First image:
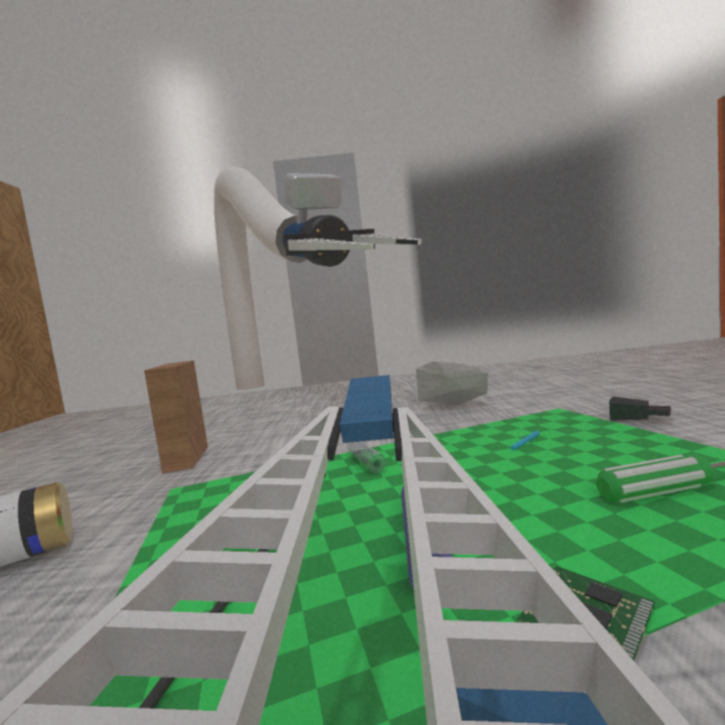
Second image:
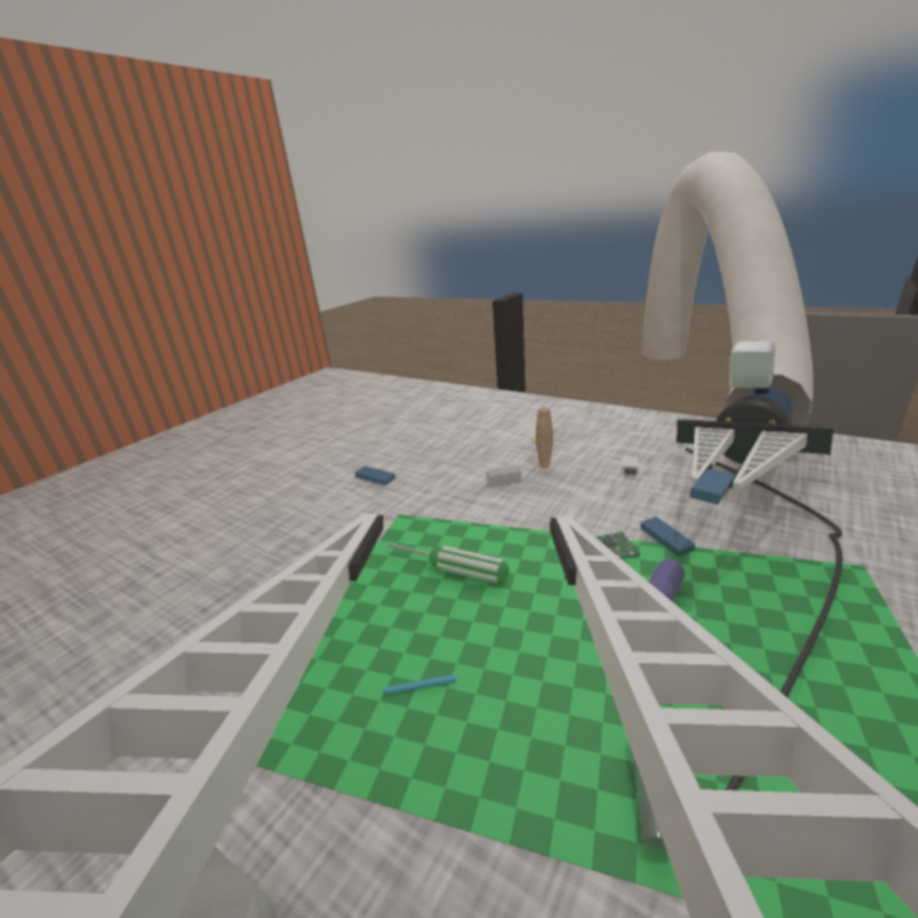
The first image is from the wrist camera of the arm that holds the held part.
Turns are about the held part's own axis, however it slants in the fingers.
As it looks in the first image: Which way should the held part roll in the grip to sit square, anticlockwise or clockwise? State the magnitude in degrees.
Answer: clockwise, 7 deg

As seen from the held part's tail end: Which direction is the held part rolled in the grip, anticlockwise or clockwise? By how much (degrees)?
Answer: anticlockwise, 7 deg

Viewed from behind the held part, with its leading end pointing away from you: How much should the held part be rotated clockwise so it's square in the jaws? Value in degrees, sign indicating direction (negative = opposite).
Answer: 7

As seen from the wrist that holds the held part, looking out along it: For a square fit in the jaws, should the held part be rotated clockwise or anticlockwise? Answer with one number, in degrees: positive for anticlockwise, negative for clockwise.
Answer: -7
